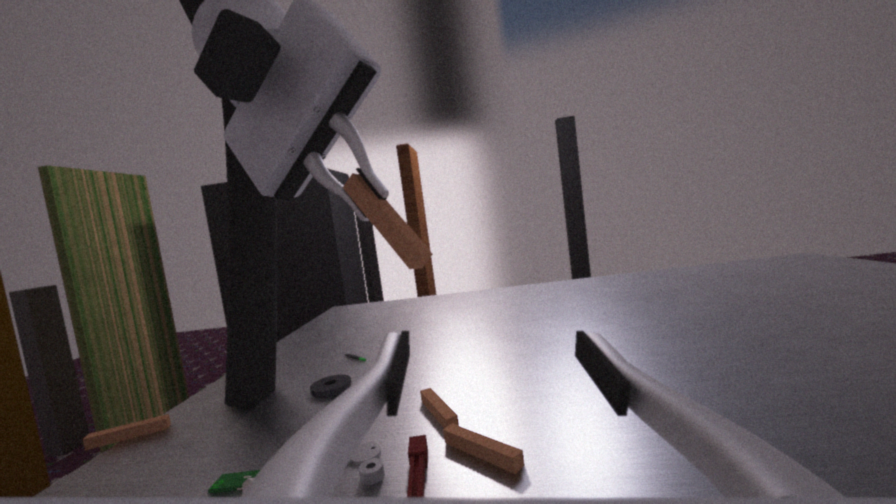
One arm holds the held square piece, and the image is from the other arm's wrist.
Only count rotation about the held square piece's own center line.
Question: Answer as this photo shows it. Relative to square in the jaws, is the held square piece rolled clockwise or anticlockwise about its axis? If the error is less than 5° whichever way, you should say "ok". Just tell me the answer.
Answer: ok
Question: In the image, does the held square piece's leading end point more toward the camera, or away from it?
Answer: Toward
